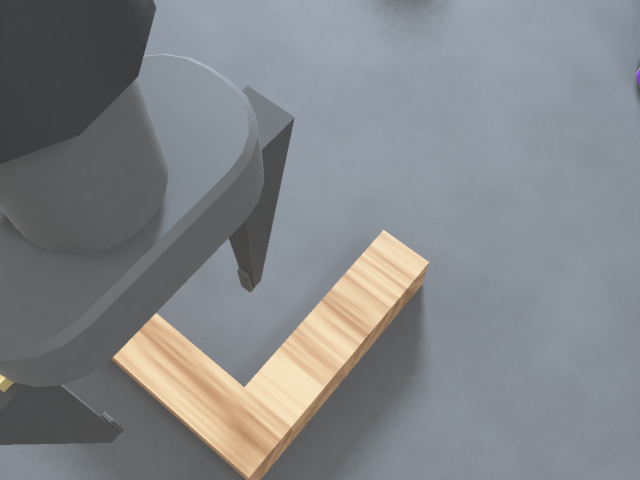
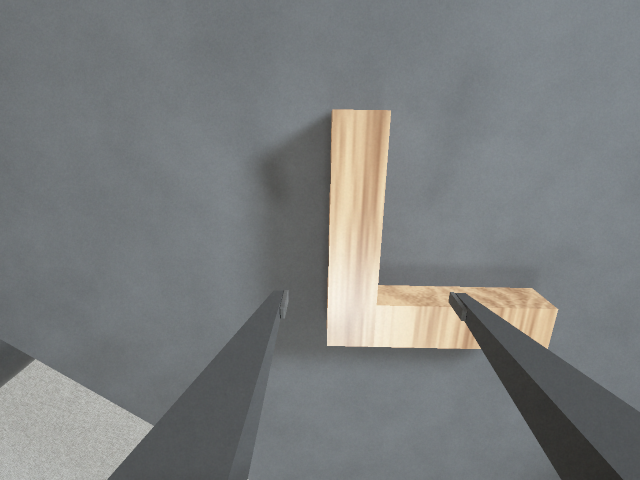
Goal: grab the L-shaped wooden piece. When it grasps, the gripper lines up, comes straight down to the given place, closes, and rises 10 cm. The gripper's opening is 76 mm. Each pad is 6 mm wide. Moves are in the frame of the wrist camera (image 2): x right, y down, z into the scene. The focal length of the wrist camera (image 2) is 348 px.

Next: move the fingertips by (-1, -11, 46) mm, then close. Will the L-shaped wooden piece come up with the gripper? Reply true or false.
true

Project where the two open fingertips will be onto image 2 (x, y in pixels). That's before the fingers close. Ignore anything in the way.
(294, 265) and (419, 266)
